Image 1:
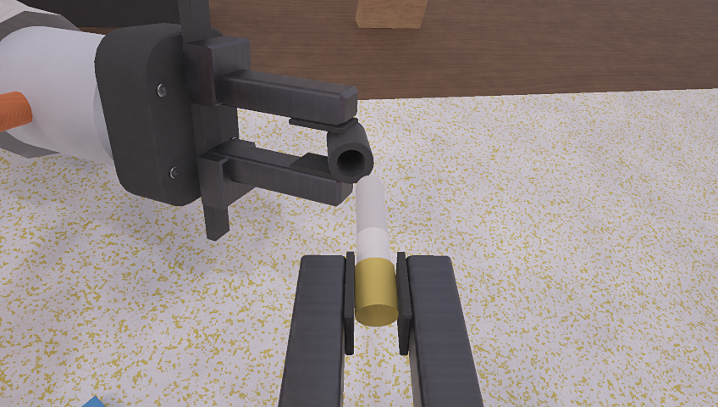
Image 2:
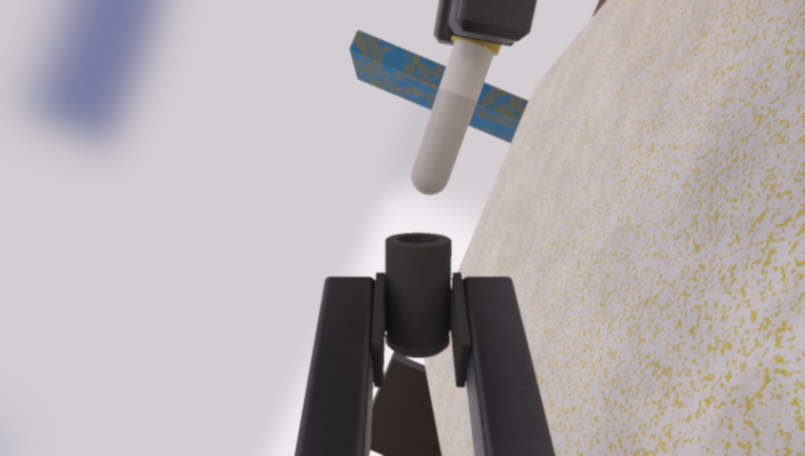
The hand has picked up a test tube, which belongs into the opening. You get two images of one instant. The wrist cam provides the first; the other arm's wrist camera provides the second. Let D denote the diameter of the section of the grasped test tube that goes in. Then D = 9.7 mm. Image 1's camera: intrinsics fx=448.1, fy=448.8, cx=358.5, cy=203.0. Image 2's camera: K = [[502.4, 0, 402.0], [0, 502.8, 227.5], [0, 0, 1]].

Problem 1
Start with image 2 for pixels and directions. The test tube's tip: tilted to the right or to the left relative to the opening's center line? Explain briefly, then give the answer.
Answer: Tip at (423, 193)
30 mm back along its center line: (464, 75)
If it were straight, that would be at (424, 69)
The difference has a component of 39.7 px to the right
At about 4.17 px/mm, that's 39.7 / 4.17 = 9.5 mm
Its rear end leans asin(9.5 / 30) = 18° that way, so its tip points to the left
Final answer: Left
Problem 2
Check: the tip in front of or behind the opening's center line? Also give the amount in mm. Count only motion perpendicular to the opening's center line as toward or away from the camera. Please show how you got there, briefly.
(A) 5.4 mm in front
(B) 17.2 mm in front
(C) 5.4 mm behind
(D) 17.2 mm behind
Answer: Image 2: tip at (423, 193), opening at (418, 238)
Image 1: tip at (369, 180), opening at (351, 163)
Let g be the gap along the axis, d the offset away from image 2's camera, and s the offset to the right in image 2
s ≈ 1.3 mm
In image 2 it looks 11.4 mm out along the axis: 0.98 g + 0.21 d = 11.4
In image 1 it looks 4.9 mm across the axis (right is positive): 0.97 d - 0.26 s = 4.9
Solving: g = 10.5 mm, d = 5.4 mm
Final answer: C
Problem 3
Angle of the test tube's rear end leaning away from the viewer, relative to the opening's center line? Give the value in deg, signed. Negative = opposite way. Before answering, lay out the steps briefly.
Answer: If it were straight, the test tube would be seen about 83° from end-on
It's seen about 81° from end-on
Its rear end leans 83 - 81 = 2° toward the viewer, so its tip points away from the viewer
Final answer: -2
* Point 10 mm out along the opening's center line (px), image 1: (353, 175)
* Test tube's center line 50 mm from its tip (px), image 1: (376, 310)
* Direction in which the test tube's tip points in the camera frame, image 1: [-0.02, -0.72, 0.69]
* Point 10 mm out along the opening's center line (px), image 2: (418, 198)
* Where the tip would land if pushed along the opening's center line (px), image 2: (423, 234)
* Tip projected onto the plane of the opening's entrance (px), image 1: (366, 167)
